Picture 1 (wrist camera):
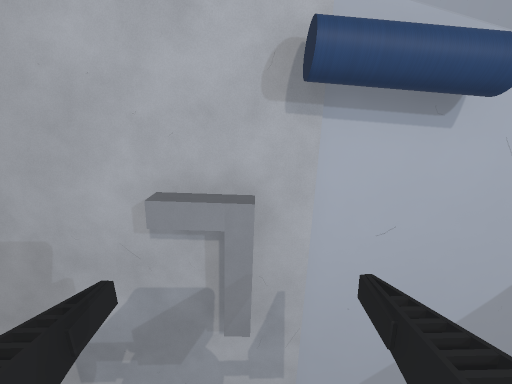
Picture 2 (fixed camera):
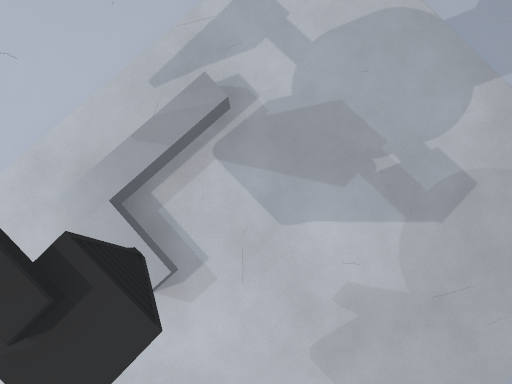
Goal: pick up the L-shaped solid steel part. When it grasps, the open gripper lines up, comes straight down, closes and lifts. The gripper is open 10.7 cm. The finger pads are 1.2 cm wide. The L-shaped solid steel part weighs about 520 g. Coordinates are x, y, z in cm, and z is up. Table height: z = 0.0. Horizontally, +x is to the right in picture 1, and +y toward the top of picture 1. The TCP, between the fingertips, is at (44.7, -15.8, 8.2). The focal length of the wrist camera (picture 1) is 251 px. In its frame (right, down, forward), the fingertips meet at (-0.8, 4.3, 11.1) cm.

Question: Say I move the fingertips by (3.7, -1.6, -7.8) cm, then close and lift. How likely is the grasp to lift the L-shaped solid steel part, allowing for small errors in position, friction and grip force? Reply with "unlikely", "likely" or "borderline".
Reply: likely

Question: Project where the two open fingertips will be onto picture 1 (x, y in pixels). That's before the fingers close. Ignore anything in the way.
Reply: (223, 243) and (364, 239)
